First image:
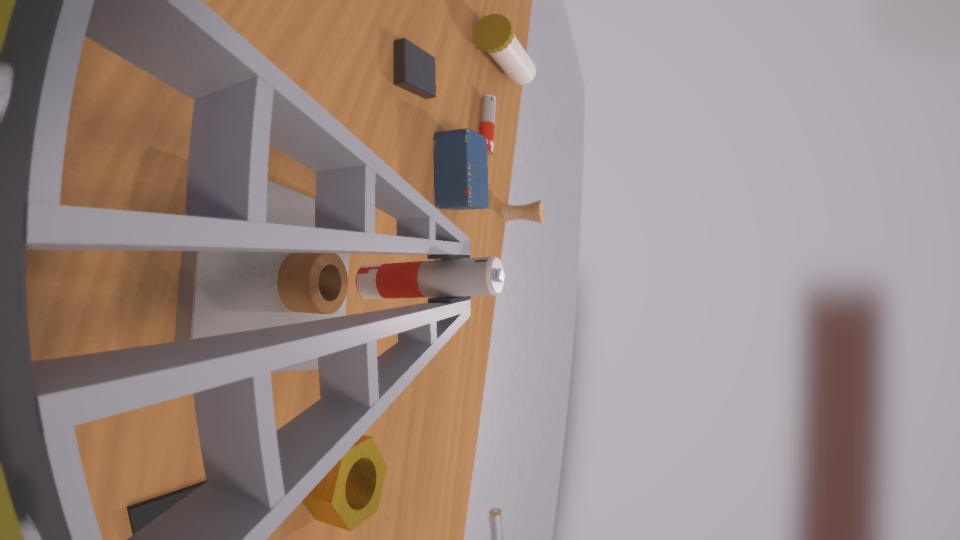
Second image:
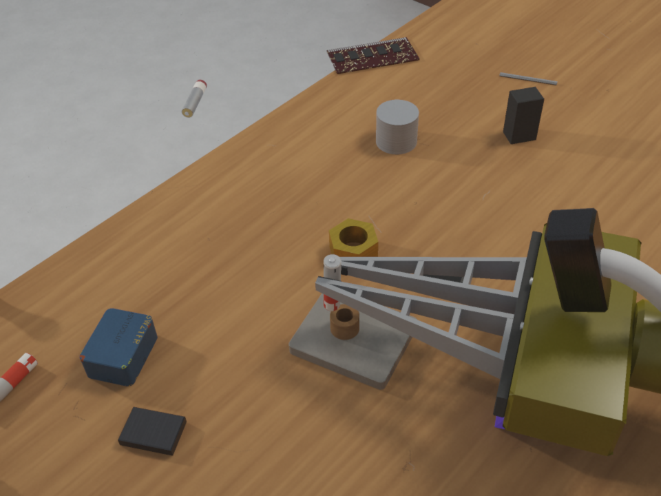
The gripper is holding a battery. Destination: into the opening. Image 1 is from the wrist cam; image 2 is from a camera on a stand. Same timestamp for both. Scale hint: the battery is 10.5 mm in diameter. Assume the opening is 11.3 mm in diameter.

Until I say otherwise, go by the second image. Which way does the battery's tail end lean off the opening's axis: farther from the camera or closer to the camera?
closer
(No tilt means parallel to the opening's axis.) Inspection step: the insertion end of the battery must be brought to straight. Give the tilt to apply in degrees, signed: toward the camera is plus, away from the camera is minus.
4°
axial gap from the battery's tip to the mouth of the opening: 7.2 mm
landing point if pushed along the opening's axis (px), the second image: (332, 312)
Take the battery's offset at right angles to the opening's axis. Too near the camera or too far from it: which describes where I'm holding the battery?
Too far from it.
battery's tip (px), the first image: (365, 282)
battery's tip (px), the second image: (331, 304)
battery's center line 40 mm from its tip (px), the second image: (332, 265)
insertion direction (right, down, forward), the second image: [0.03, 0.69, 0.72]
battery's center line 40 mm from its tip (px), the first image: (483, 276)
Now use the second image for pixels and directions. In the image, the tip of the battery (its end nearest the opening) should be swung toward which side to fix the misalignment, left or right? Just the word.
right
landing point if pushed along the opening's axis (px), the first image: (346, 281)
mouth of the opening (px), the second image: (344, 315)
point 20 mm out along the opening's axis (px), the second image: (344, 294)
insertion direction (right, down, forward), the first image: [-0.94, 0.00, 0.34]
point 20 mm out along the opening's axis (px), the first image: (385, 283)
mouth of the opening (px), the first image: (330, 282)
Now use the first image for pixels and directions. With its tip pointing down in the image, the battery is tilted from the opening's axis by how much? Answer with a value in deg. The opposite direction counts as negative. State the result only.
3
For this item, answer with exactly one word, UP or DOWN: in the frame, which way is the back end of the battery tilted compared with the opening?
UP
